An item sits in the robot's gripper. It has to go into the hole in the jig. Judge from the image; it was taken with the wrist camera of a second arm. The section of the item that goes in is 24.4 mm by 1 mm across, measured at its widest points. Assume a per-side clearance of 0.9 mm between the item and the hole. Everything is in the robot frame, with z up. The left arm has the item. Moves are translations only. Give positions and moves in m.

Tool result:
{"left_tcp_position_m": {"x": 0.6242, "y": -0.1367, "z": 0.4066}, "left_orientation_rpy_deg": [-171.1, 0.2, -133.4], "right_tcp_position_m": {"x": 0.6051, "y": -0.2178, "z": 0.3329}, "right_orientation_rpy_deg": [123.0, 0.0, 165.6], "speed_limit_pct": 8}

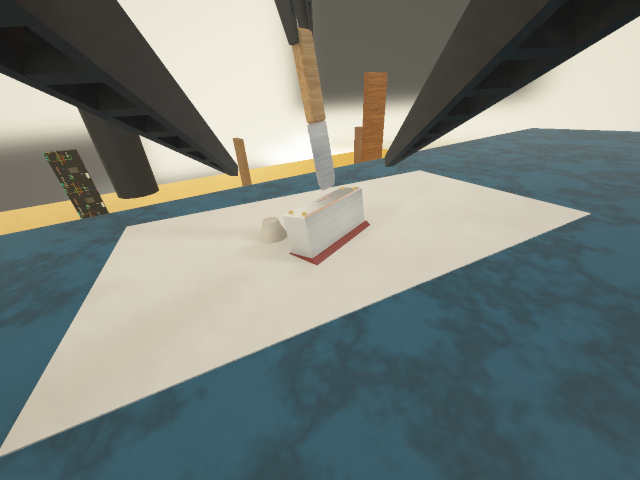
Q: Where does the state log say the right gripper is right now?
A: {"x": 0.6051, "y": -0.2178, "z": 0.3329}

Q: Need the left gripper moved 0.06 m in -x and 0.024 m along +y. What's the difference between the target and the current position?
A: {"x": -0.0600, "y": 0.0240, "z": 0.0000}
